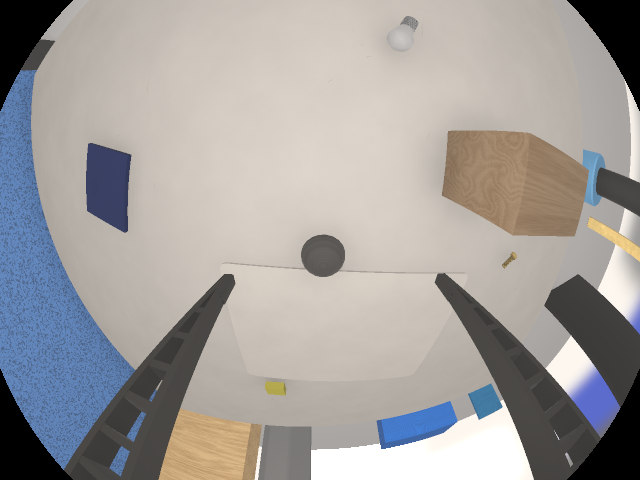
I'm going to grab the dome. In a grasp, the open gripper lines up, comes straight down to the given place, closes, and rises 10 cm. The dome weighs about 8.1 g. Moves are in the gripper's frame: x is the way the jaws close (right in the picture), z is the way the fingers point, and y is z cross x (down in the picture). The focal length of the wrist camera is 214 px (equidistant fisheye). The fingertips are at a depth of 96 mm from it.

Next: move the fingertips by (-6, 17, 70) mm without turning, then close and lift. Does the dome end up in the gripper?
No
